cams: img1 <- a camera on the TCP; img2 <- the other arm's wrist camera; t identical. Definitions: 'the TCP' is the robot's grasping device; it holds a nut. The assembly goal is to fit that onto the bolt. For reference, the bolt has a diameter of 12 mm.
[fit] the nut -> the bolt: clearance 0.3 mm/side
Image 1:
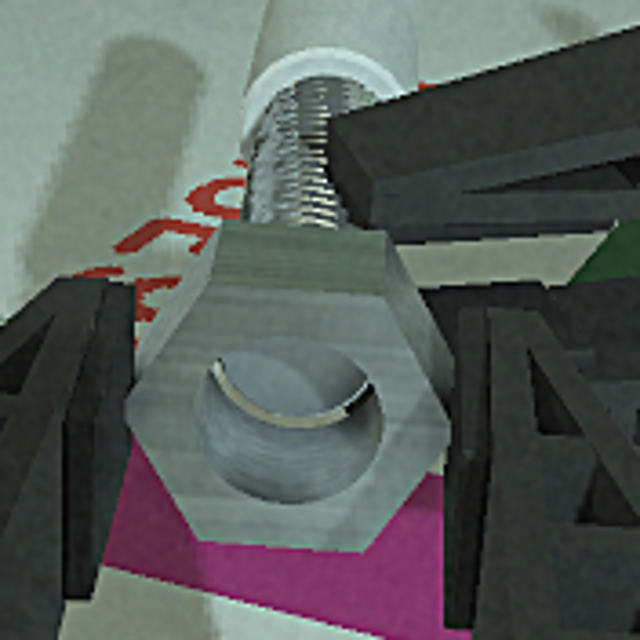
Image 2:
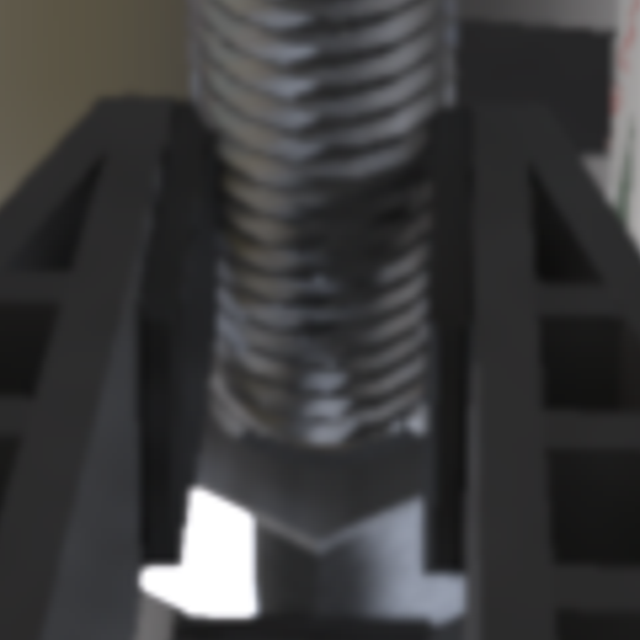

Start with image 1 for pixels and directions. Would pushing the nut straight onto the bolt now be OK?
Yes. It's lined up and straight, so push it straight on.
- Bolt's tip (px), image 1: [297, 347]
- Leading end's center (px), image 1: [297, 349]
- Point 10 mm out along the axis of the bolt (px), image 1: [288, 418]
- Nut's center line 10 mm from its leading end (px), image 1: [288, 420]
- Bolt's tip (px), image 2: [325, 363]
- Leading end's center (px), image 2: [326, 366]
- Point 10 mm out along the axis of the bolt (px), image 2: [326, 490]
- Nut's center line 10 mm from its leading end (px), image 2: [328, 493]
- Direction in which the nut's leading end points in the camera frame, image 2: [0.01, -0.73, -0.68]
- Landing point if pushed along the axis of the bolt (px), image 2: [326, 363]
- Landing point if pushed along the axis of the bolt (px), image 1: [297, 348]
